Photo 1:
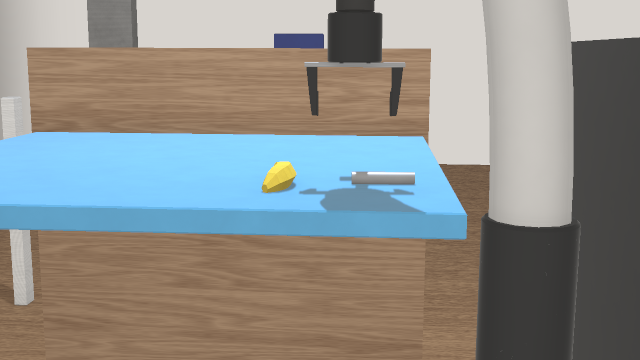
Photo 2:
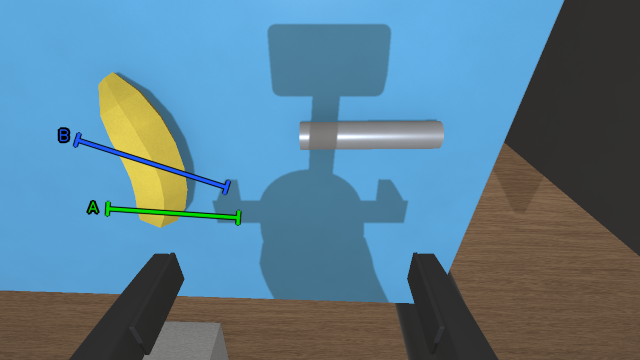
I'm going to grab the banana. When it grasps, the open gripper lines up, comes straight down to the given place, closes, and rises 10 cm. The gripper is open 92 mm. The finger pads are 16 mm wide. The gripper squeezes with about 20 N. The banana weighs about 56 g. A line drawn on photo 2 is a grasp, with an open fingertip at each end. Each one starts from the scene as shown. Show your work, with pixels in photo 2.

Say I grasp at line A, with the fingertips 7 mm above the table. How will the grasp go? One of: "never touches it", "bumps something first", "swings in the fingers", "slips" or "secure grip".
Open fingertips: (107, 208) and (238, 217)
Way in: clear.
The fingers overlap it by 19 mm from their tips.
Width at the pads: 28 mm
Once gripped, the pads press on it about 15° from head-on.
Weight: about 56 g
Center of mass: (151, 165), 42 mm horizontally from the middle of where it's gripped
The pads can hold that.
Answer: secure grip

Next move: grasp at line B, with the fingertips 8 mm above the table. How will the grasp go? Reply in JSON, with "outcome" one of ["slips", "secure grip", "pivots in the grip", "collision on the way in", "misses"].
Open fingertips: (77, 139) and (226, 187)
Way in: clear.
The fingers overlap it by 21 mm from their tips.
Width at the pads: 39 mm
Once gripped, the pads press on it head-on.
Weight: about 56 g
Center of mass: (151, 165), 5 mm horizontally from the middle of where it's gripped
The pads can hold that.
Answer: {"outcome": "secure grip"}
